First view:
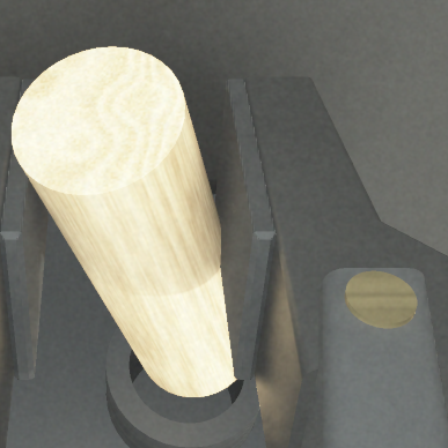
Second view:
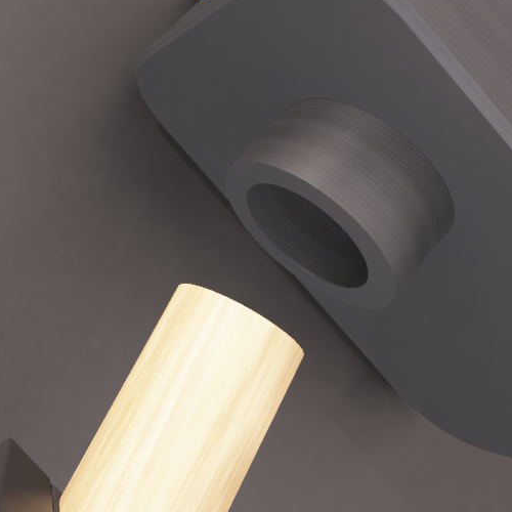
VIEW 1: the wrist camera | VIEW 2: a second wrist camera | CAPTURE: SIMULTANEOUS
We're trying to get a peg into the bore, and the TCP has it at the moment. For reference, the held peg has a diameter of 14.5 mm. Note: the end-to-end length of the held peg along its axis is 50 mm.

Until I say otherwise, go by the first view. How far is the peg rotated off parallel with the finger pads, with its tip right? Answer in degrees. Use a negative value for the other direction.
13
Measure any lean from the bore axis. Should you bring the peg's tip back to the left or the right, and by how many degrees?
The left, 13°
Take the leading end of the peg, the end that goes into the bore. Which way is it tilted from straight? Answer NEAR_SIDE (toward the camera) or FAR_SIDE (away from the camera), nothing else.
FAR_SIDE
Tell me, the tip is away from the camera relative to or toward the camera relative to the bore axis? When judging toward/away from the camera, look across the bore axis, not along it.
toward
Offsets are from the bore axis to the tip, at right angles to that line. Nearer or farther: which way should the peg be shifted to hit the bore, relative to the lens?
Farther
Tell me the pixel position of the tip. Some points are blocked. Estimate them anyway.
[194, 340]
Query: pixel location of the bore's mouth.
[187, 365]
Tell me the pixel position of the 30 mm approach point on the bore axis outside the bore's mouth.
[204, 265]
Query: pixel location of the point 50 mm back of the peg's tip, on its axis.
[97, 119]
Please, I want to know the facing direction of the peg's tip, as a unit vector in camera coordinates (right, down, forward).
[0.23, 0.54, 0.81]
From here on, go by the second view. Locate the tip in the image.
[238, 321]
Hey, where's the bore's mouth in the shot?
[304, 236]
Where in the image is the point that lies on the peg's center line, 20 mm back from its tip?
[146, 498]
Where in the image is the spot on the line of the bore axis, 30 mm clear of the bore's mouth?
[124, 440]
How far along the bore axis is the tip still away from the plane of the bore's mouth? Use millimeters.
13.1 mm
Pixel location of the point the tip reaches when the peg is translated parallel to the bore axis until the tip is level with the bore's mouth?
[313, 236]
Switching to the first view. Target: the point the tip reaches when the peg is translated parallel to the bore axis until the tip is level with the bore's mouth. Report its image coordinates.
[187, 378]
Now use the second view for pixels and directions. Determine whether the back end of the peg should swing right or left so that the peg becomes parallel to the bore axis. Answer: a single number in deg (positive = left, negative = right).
13
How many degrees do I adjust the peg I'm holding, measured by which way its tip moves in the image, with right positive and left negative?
13°
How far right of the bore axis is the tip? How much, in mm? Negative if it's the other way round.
0.7
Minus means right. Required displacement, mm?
0.7 mm
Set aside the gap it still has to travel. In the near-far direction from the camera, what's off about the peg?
It's too near the camera.
